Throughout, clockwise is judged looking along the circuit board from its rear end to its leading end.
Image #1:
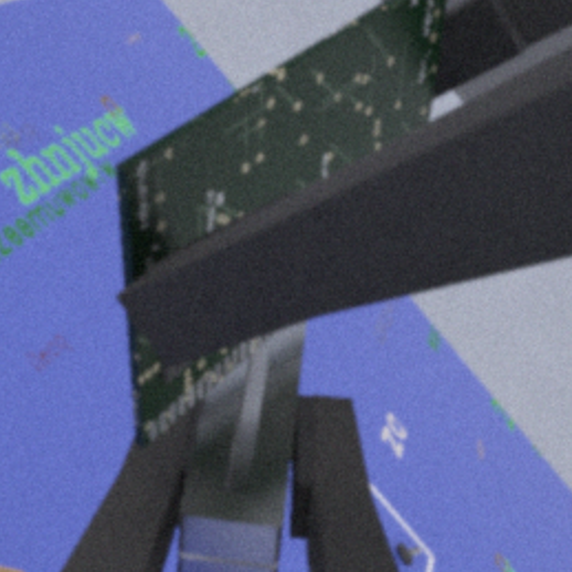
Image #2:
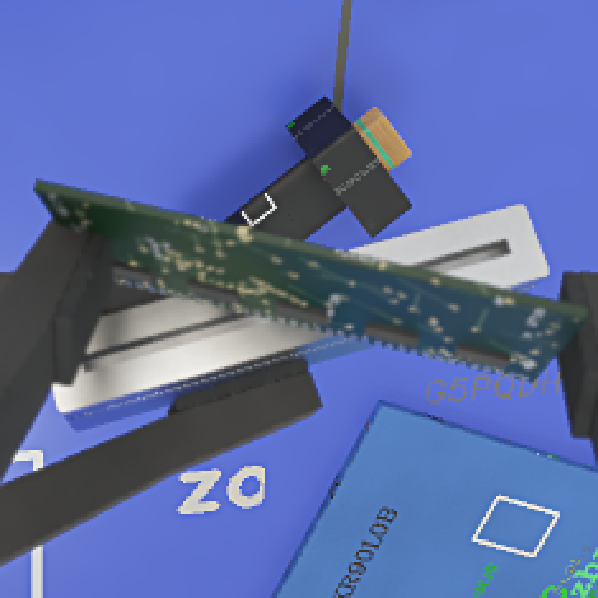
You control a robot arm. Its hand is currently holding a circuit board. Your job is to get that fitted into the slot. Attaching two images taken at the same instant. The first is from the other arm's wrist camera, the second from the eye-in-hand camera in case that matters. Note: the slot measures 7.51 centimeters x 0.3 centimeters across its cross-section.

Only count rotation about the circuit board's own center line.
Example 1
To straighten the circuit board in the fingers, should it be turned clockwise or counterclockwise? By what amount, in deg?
8 degrees counterclockwise
